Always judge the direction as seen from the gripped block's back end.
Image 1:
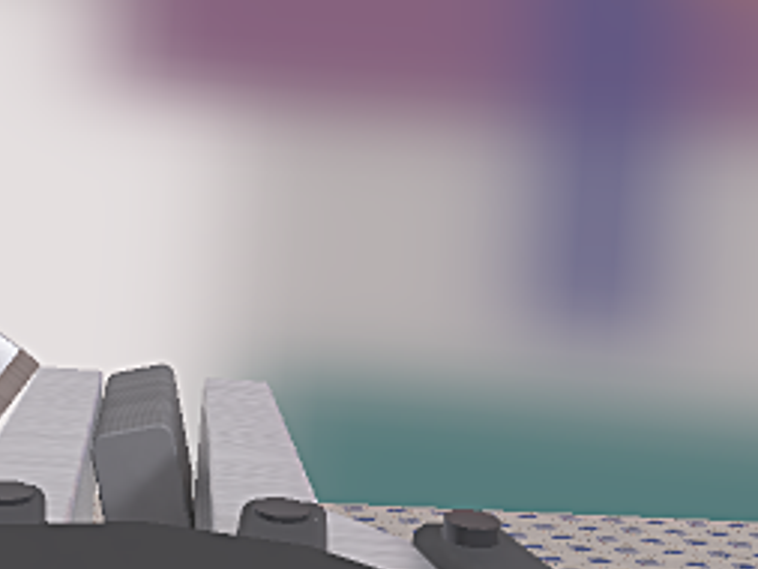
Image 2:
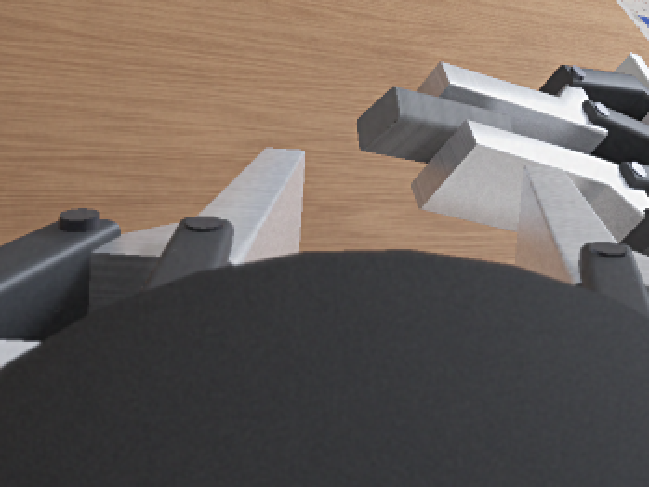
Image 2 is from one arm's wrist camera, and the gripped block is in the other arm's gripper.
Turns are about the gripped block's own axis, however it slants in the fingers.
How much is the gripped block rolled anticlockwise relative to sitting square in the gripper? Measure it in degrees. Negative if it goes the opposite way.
15
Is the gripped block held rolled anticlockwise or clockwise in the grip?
Anticlockwise
